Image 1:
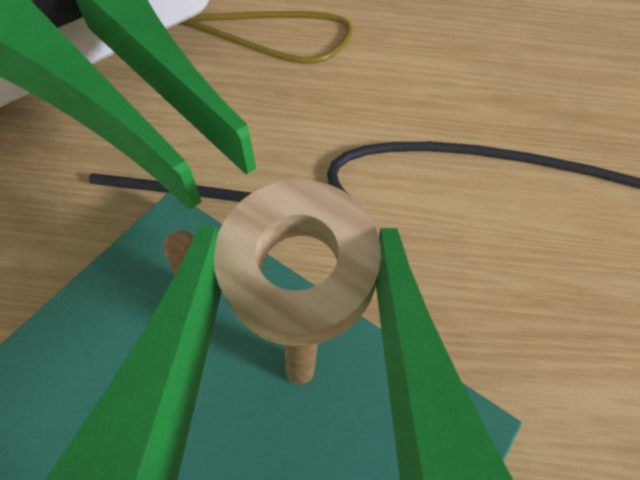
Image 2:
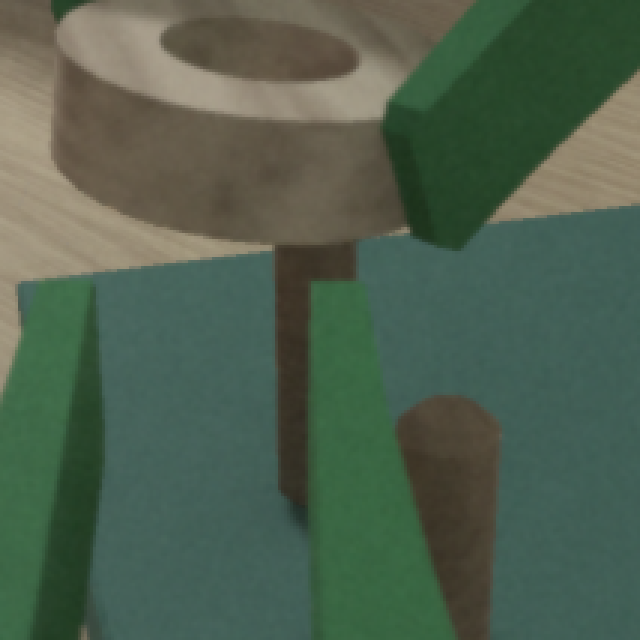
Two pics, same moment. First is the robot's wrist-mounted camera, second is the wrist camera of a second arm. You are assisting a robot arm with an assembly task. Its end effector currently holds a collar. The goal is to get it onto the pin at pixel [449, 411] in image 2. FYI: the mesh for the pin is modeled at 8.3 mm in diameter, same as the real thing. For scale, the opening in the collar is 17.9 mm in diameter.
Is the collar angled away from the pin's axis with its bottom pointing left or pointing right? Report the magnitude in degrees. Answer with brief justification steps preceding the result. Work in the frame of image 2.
Bottom at (248, 163)
10 mm back along its center line: (259, 58)
If it were straight, that would be at (245, 59)
The difference has a component of 13.9 px right
At about 11.36 px/mm, that's 13.9 / 11.36 = 1.2 mm
Its rear end leans asin(1.2 / 10) = 7° that way, so its bottom points left
So: 7 degrees left

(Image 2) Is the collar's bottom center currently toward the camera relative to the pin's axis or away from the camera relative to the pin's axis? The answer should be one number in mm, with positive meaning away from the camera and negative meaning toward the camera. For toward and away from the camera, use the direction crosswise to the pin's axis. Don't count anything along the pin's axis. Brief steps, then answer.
Image 2: bottom at (248, 163), pin at (449, 411)
Image 1: bottom at (300, 270), pin at (178, 240)
Let g be the gap along the axis, d the offset away from image 2's camera, and s the offset to the right in image 2
s ≈ -16.9 mm
In image 2 it looks 21.6 mm out along the axis: 0.85 g + 0.53 d + 0.04 s = 21.6
In image 1 it looks -15.2 mm out along the axis: 0.55 g - 0.81 d - 0.21 s = -15.2
Solving: g = 8.3 mm, d = 28.8 mm
So: 28.8

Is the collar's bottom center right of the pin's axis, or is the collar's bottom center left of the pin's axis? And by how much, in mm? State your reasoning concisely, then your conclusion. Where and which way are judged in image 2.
Bottom at (248, 163), pin at (449, 411)
Gap along the axis ≈ 8.2 mm
Pushed straight on, it lands at (250, 245)
Its miss has a component of 198.2 px left
Scale that way ≈ 11.74 px/mm
Offset = 198.2 / 11.74 = 16.9 mm
So: 16.9 mm left

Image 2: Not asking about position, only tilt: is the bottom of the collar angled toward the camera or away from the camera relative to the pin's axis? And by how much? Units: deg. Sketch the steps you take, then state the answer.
Bottom at (248, 163)
10 mm back along its center line: (259, 58)
If it were straight, that would be at (245, 59)
The difference has a component of 1.6 px away from the camera
At about 3.98 px/mm, that's 1.6 / 3.98 = 0.4 mm
Its rear end leans asin(0.4 / 10) = 2° that way, so its bottom points toward the camera
So: 2 degrees toward
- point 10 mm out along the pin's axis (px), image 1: (170, 219)
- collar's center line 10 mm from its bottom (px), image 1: (297, 252)
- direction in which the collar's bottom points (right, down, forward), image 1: [0.02, 0.43, 0.90]
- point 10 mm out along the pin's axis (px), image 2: (453, 297)
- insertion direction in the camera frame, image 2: [0.02, 0.88, 0.48]
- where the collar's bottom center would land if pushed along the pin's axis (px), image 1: (299, 286)
